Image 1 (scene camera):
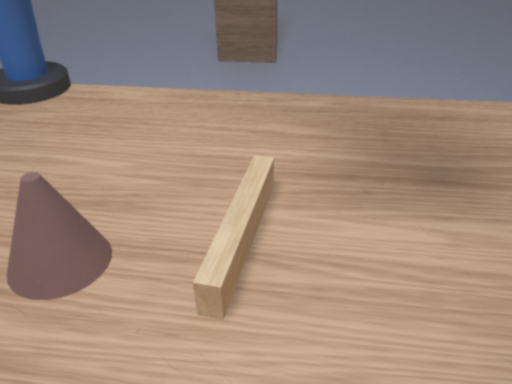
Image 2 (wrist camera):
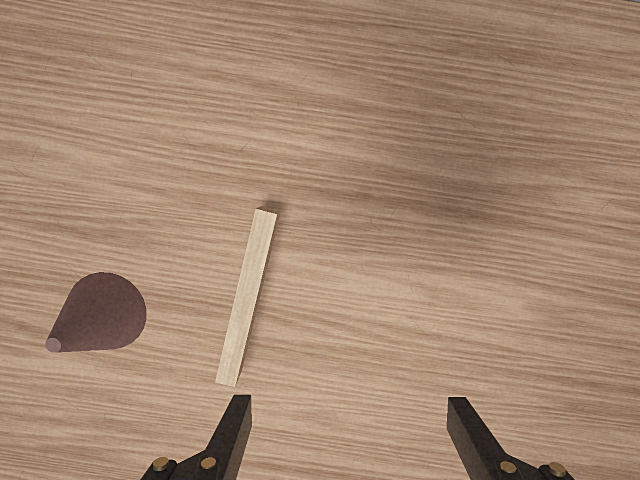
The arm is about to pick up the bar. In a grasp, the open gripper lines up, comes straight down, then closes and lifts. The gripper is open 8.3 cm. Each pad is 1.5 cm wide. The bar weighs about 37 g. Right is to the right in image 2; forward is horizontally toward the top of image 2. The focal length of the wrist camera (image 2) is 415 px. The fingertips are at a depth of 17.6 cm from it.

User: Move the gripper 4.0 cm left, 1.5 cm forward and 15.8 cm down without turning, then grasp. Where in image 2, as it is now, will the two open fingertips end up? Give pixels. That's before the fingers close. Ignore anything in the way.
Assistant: (236, 280) and (340, 281)

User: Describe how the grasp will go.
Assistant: It's held firmly, and lifts cleanly.
